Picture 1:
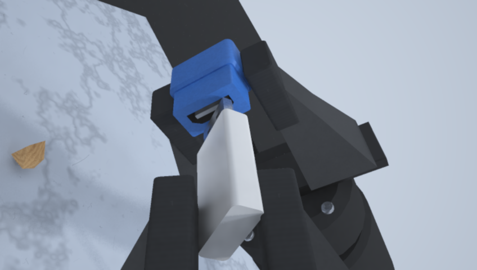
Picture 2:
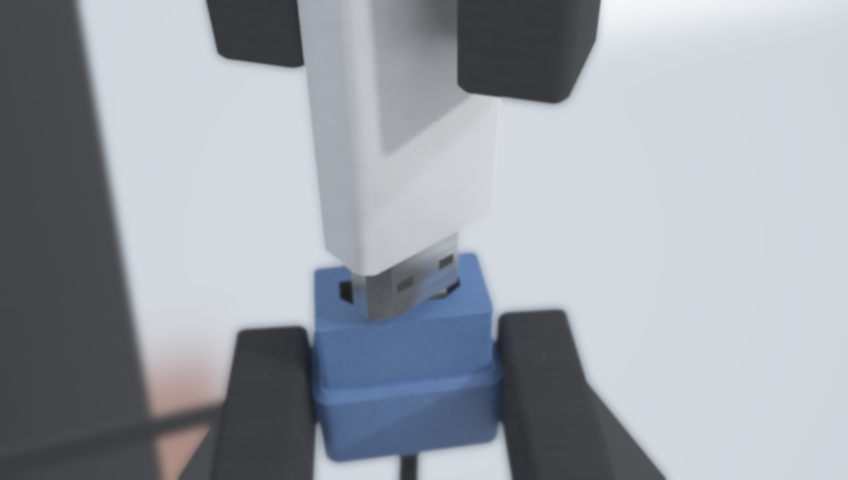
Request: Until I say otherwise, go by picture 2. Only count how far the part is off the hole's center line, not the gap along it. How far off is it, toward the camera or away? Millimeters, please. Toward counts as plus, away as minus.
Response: +2 mm
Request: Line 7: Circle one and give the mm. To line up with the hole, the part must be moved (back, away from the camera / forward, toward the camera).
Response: Back, away from the camera, 2 mm
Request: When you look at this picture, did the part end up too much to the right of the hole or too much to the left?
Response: right
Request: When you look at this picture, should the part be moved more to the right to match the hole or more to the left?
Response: left
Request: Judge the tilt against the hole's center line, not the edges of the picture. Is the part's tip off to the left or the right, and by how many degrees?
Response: The left, 1.6°
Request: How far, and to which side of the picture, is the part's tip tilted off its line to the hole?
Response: 1.6° to the left
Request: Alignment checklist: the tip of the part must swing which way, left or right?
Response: right
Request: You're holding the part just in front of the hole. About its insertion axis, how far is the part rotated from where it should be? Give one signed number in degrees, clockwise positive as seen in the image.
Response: -33.8°
